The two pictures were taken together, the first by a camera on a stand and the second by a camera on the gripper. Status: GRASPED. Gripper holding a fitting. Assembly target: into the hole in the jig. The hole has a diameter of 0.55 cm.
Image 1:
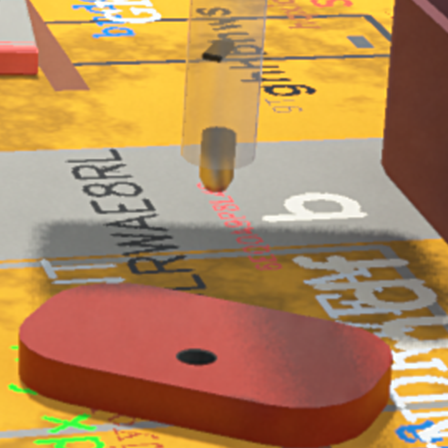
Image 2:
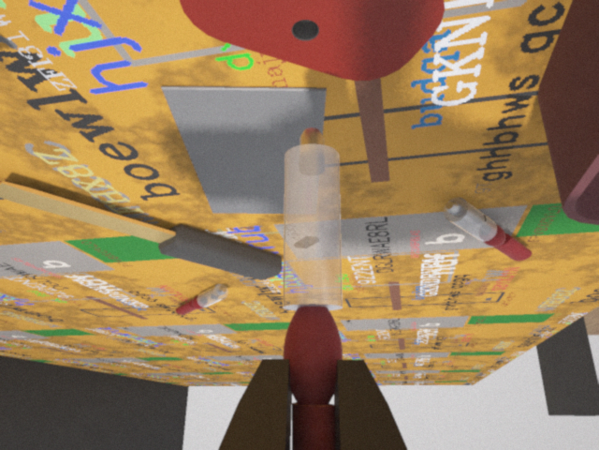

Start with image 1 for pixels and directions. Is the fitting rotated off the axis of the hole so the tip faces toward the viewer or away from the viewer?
away

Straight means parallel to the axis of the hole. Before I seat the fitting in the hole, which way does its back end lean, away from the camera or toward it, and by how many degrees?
Toward the camera, by 6 degrees.

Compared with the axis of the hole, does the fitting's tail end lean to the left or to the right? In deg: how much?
1° right

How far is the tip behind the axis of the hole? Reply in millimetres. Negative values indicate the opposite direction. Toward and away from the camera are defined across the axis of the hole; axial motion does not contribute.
+0.2

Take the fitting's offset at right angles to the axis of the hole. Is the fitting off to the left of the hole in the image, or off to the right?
It's off to the right.

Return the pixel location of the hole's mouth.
(196, 357)

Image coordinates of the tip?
(215, 187)

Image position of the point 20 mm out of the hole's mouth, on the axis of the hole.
(203, 226)

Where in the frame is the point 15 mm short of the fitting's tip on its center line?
(222, 88)

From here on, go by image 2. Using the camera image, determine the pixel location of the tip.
(311, 131)

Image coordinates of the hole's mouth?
(305, 30)

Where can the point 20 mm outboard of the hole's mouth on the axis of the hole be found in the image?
(304, 106)

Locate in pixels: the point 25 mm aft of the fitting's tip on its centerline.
(312, 257)

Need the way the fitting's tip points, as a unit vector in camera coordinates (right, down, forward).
[0.00, -0.96, 0.29]

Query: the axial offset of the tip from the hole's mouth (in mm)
25.9

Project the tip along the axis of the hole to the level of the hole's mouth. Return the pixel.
(311, 30)

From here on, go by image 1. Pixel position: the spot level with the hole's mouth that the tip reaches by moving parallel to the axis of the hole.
(206, 357)

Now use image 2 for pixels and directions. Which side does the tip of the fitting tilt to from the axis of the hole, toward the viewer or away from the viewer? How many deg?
6° toward

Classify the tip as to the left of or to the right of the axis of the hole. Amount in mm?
1.4 mm right

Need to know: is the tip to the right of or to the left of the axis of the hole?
right
